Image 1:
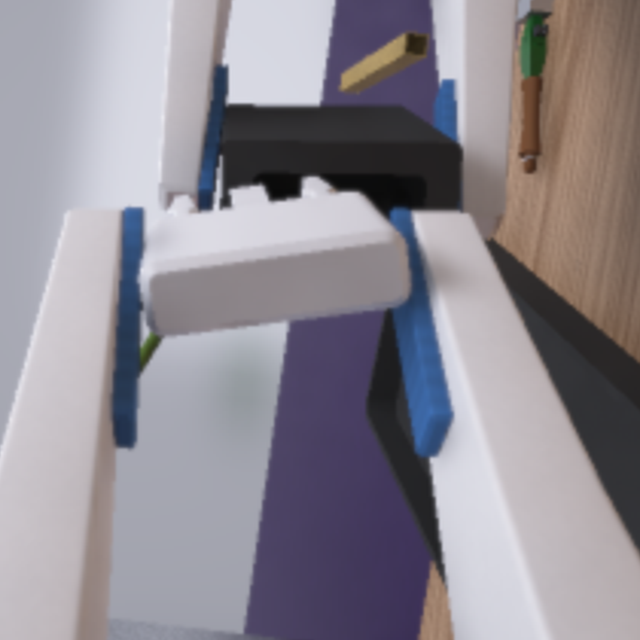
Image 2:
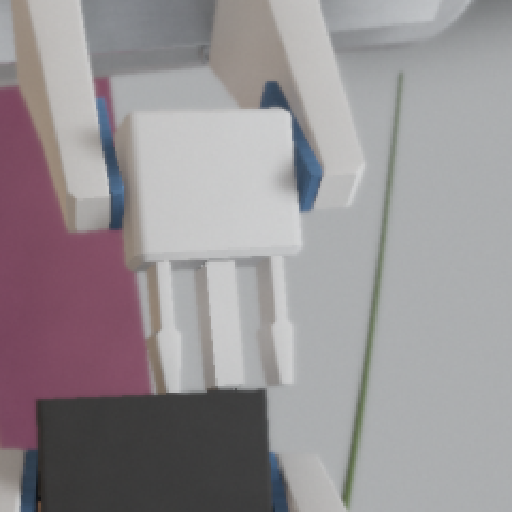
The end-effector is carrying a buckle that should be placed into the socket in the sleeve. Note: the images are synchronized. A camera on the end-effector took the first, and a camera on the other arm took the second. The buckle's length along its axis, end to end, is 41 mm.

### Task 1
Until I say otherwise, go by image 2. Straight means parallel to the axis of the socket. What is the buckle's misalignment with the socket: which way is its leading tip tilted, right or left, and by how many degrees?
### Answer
Right, 2 degrees
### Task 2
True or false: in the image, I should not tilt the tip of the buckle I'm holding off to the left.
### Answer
False
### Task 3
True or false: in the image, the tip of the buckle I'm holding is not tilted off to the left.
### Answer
True
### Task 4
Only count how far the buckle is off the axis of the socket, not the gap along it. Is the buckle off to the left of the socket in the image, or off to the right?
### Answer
It's off to the right.
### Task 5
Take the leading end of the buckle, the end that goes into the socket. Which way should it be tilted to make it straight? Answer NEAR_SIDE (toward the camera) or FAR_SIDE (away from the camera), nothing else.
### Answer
NEAR_SIDE
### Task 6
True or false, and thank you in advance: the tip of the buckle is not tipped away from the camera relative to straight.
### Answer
False
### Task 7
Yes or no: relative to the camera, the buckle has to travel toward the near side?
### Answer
Yes
